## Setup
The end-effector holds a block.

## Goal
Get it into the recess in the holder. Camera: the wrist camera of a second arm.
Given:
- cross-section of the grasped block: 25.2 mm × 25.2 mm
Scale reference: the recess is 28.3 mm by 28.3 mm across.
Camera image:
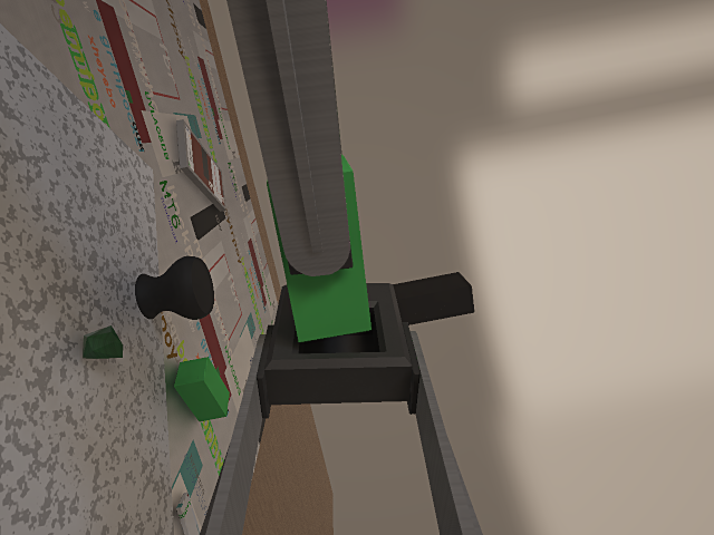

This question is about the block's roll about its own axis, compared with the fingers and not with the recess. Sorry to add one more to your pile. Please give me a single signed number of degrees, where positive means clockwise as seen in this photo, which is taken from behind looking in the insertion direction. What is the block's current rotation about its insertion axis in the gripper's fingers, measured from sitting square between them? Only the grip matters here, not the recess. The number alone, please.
-5.2
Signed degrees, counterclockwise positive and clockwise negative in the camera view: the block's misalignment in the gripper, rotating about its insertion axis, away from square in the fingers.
5.2°
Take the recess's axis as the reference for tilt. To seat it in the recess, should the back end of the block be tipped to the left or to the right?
right
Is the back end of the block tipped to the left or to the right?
left
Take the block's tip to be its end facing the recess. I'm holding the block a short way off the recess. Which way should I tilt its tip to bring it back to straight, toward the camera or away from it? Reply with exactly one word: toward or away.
away
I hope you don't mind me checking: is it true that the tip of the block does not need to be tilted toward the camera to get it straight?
Yes
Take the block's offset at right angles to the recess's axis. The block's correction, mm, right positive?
2 mm
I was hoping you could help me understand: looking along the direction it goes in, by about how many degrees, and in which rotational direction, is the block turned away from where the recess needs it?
5.2° counterclockwise
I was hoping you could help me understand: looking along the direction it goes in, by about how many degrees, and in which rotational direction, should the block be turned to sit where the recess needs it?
5.2° clockwise
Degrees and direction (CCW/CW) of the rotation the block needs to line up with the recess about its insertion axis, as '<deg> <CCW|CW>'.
5.2 CW
